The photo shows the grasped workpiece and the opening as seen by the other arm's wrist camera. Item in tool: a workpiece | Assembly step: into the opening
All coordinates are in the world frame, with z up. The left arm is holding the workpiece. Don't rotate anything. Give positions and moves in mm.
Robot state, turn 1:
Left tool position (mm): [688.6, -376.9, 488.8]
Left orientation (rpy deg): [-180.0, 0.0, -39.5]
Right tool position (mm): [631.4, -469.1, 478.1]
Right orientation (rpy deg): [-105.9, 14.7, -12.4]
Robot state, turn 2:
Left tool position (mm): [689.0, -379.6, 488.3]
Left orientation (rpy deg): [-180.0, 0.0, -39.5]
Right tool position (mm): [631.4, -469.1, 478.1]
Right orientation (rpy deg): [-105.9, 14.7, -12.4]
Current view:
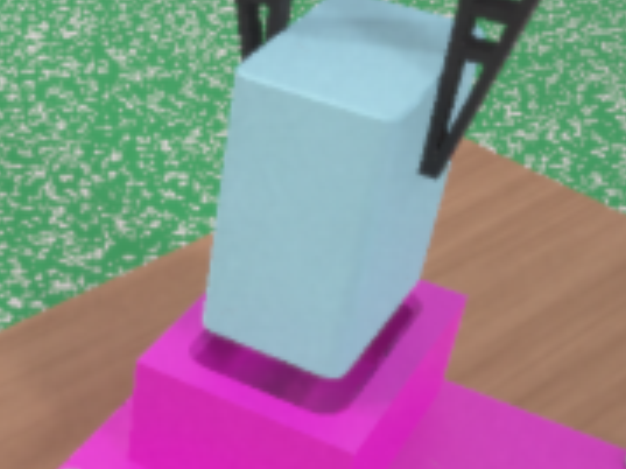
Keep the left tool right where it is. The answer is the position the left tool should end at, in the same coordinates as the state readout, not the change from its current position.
[689.0, -379.6, 488.3]
